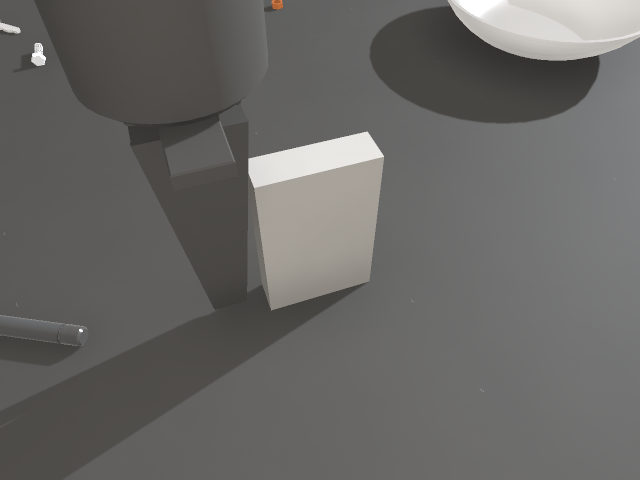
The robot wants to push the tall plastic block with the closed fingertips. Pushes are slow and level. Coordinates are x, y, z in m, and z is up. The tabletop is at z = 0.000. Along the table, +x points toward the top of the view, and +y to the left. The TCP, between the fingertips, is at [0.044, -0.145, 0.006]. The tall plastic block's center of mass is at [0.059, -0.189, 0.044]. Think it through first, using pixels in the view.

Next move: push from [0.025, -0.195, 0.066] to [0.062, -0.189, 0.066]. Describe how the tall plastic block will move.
Center of mass: [315, 229]
Path: [326, 257] to [313, 192]
The push is 0.066 m up, and the edge of the base is 0.010 m past the center of mass.
Tipping takes table friction over about 0.2, and most tables have more.
Answer: It starts to tip over.
